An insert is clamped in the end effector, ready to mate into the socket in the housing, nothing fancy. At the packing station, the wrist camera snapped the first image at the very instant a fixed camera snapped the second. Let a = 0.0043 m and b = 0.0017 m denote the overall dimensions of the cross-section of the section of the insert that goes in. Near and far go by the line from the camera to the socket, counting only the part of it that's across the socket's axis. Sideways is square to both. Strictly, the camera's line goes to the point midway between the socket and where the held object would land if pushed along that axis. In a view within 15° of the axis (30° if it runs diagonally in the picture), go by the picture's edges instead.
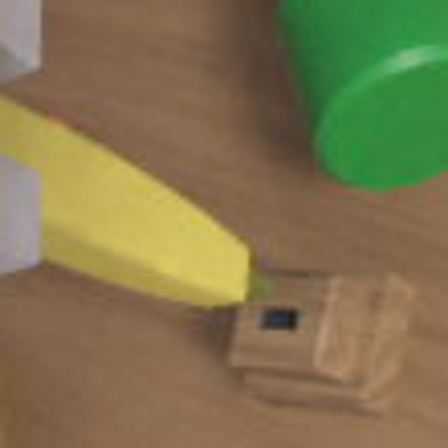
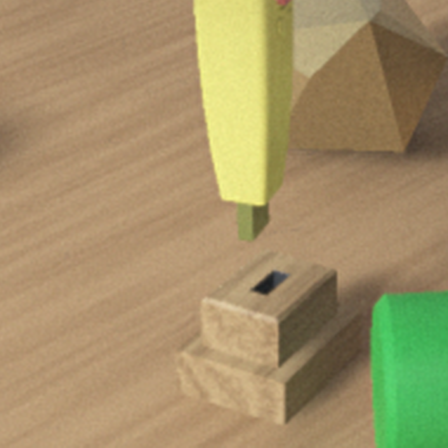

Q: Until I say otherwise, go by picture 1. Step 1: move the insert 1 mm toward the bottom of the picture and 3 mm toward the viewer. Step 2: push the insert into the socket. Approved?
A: Not yet. That move goes the wrong way. Turn the insert 9° clockwise, as seen from its rear end. Shift the insert 1 mm toward the bottom of the picture and 3 mm away from the viewer. Then slide it straight in.

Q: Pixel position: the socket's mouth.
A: (279, 319)

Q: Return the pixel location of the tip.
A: (256, 292)

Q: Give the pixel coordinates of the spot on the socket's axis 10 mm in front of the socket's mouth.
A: (218, 289)

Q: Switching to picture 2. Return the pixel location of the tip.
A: (254, 231)

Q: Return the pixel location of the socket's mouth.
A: (270, 282)

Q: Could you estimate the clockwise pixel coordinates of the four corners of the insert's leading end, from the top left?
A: (254, 220), (269, 222), (253, 242), (238, 240)

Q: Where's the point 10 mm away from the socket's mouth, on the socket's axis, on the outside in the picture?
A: (269, 202)

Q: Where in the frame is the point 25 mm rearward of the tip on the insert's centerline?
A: (245, 17)

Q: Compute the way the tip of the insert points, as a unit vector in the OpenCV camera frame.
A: [-0.03, 0.93, 0.37]

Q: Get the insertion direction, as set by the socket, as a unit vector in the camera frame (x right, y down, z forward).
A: [-0.06, 0.93, 0.36]

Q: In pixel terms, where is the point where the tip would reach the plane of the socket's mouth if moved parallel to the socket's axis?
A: (254, 298)

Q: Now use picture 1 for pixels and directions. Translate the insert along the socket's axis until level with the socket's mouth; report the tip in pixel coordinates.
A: (306, 317)

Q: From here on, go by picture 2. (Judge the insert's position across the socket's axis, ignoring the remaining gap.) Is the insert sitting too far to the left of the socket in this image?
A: Yes

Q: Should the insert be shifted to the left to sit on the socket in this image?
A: No
